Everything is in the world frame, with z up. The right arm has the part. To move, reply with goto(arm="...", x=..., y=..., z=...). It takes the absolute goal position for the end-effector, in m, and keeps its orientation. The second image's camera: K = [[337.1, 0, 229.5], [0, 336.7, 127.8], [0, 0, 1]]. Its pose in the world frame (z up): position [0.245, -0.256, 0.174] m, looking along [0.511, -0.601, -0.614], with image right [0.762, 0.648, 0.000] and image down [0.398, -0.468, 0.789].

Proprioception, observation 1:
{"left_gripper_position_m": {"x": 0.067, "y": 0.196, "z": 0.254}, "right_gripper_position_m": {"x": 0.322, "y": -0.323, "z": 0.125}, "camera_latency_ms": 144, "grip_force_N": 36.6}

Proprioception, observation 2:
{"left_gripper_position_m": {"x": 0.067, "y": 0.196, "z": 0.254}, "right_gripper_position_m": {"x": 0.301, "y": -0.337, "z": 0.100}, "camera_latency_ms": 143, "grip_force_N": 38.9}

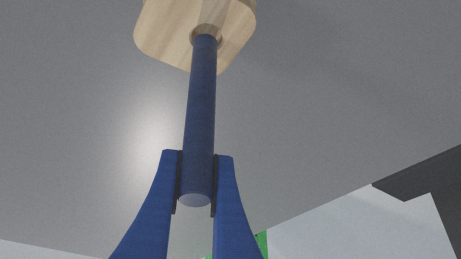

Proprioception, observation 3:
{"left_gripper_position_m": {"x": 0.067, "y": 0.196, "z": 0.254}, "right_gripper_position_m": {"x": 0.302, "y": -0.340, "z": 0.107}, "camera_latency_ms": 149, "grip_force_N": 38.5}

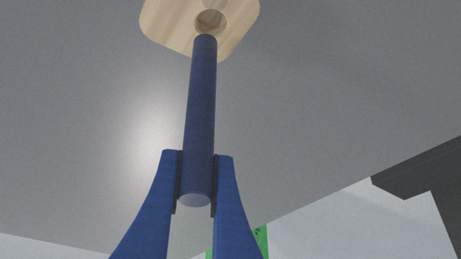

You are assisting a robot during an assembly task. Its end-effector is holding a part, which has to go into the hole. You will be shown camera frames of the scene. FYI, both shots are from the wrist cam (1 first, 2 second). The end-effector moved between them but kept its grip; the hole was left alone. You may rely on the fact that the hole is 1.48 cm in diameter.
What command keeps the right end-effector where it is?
goto(arm="right", x=0.302, y=-0.340, z=0.107)
